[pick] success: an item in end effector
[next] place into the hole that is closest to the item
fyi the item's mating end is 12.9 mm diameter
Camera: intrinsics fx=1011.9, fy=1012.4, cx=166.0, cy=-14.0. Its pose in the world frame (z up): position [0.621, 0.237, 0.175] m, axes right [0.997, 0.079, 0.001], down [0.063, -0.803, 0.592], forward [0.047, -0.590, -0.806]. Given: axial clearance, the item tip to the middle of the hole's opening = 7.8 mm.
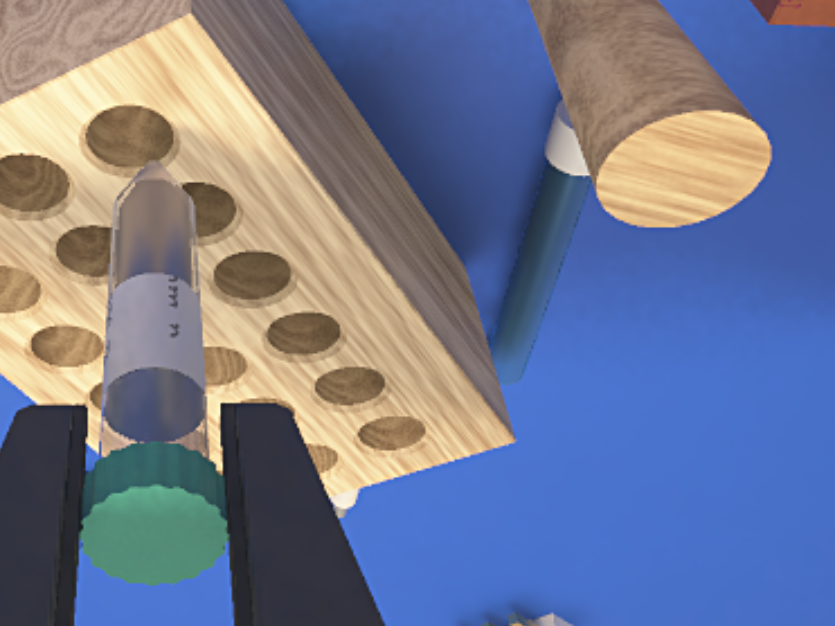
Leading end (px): x=153, y=168
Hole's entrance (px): x=129, y=142
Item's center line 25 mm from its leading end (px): x=153, y=271
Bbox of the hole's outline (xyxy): [85, 110, 173, 172]
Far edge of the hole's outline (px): x=129, y=173
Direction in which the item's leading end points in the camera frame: [-0.01, -0.43, 0.90]
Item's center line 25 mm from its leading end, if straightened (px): x=152, y=294
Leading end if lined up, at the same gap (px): x=128, y=175
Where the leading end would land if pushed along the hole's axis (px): x=154, y=135
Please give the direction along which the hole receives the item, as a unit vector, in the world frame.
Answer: [0.00, 0.00, -1.00]
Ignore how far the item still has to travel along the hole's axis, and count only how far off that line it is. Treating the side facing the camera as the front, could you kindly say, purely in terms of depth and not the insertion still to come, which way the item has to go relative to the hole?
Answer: Toward the back
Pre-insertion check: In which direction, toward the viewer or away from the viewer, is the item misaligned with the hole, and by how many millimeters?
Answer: Toward the viewer, 1.9 mm
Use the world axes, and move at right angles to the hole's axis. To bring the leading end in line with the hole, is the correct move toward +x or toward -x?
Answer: -x
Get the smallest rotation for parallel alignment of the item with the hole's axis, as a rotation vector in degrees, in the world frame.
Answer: [11, 0, 0]
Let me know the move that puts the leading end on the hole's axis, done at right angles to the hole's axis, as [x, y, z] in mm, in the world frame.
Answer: [-4.1, -2.0, 0.0]
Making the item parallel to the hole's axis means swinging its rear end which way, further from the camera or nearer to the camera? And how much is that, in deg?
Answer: Further, 11°
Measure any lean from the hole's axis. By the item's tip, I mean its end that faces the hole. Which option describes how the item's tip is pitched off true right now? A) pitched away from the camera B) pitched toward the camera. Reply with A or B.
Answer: A
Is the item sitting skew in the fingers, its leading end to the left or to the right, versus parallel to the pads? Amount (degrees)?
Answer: 0°
